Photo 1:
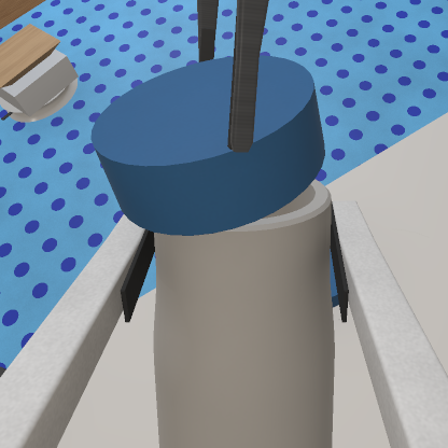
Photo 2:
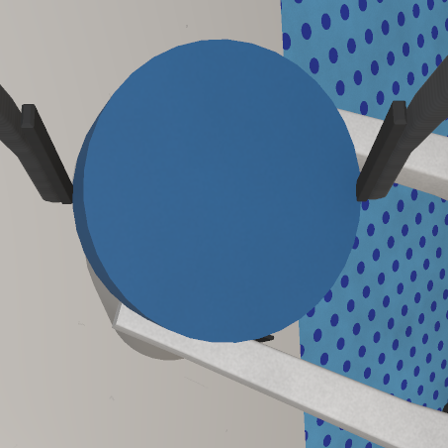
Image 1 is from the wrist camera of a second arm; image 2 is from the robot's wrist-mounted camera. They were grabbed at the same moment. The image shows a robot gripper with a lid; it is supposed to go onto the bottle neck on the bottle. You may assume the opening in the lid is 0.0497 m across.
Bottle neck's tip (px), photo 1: [242, 191]
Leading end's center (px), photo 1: [221, 164]
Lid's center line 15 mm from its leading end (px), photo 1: [206, 114]
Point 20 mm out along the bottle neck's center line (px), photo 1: [241, 120]
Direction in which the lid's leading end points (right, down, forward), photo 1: [0.19, 0.85, 0.49]
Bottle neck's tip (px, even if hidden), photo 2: [179, 191]
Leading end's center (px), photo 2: [202, 204]
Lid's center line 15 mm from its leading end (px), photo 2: [225, 198]
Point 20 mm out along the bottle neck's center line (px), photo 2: [183, 153]
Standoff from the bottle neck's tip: 9.5 mm
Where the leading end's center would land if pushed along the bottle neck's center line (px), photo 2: [199, 218]
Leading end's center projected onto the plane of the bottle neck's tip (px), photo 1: [222, 199]

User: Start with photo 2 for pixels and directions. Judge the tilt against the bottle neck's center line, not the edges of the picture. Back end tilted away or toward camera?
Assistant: toward

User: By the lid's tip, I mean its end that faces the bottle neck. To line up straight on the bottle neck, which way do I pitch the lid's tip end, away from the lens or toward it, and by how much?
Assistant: Toward the lens, 13°

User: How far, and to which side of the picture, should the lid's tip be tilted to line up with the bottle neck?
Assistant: 15° to the right

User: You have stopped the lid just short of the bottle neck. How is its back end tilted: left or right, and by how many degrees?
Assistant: Right, 15°

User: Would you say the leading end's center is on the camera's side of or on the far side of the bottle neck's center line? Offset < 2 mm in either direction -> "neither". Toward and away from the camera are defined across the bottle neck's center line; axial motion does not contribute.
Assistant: Camera's side

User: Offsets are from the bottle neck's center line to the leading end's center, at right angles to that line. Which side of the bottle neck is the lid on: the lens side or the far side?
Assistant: the lens side
